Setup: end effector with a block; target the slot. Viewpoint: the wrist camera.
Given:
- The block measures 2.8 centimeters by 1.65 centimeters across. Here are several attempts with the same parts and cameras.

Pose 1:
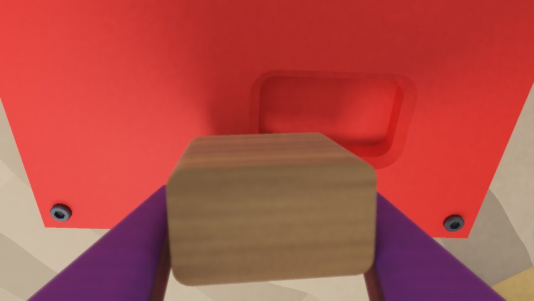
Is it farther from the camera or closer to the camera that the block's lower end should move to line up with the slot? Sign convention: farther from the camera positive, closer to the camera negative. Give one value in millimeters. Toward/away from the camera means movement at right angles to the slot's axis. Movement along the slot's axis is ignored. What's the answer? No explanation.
-5
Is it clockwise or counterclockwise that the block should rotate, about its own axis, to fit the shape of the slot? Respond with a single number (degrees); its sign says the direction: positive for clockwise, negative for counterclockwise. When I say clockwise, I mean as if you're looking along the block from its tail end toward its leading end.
2
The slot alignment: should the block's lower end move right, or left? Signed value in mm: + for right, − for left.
16
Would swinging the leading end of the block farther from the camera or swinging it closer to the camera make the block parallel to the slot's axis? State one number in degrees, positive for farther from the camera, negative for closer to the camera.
-19
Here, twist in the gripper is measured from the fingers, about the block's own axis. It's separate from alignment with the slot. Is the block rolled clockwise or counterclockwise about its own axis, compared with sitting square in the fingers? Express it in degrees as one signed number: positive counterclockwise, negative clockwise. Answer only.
1
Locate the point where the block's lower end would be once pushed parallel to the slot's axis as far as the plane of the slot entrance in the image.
x=259, y=153

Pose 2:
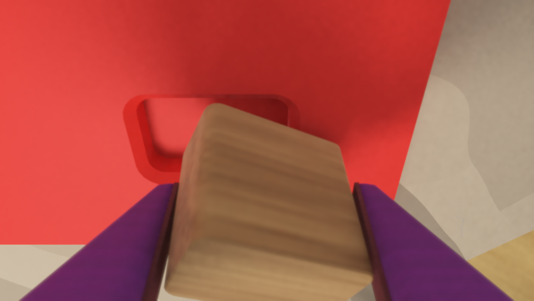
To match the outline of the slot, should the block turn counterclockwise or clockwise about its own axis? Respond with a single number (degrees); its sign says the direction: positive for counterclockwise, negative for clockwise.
26
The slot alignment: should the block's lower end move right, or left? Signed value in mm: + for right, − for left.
-10
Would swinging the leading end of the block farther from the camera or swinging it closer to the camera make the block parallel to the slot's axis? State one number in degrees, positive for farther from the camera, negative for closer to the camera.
6
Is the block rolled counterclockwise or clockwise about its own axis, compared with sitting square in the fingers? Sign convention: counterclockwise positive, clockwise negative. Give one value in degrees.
-26
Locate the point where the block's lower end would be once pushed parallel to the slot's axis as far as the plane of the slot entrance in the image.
x=262, y=144

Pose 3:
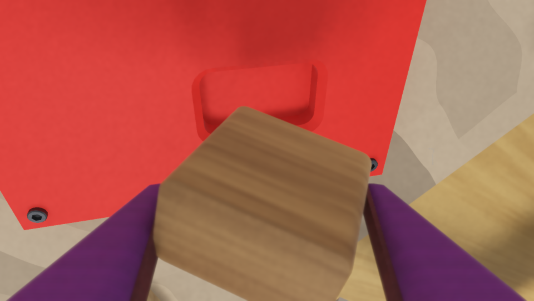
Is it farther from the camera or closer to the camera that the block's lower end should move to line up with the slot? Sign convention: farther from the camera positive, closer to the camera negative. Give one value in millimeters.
2
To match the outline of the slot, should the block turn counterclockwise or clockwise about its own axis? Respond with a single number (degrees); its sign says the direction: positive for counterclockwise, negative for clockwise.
15
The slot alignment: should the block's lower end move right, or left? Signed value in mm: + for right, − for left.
-1
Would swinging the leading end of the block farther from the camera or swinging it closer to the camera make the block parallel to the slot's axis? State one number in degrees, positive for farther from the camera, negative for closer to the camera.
-20
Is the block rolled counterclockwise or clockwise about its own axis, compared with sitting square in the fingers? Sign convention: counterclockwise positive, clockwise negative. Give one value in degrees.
-15
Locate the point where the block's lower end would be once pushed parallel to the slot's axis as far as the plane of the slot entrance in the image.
x=264, y=96

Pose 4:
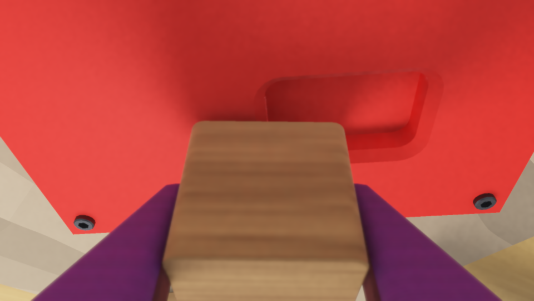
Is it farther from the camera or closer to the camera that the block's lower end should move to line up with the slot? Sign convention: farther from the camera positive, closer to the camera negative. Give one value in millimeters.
-3
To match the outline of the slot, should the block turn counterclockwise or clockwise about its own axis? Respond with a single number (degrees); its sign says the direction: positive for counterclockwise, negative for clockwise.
4
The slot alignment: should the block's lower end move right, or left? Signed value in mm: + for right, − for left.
15
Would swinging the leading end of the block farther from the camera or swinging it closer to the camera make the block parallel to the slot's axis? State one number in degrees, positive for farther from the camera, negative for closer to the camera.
2
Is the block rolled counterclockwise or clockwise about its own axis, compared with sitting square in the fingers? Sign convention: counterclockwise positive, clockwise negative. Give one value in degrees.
0
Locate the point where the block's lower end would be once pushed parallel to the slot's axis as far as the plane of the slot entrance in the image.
x=267, y=142
